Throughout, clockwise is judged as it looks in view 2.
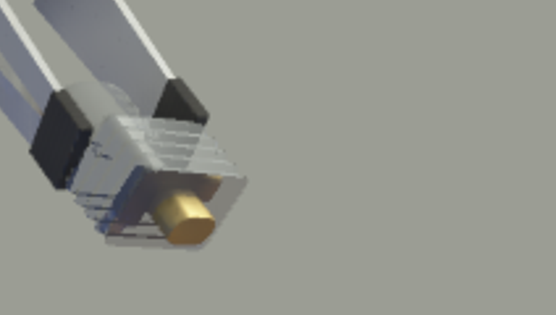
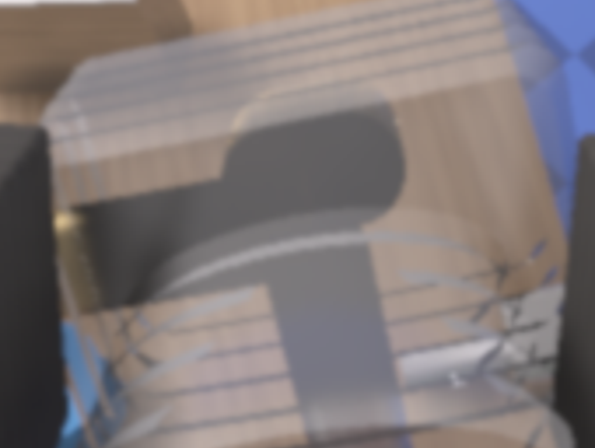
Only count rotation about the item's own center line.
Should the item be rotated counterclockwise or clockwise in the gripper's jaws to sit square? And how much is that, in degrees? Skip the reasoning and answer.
clockwise, 13.0°
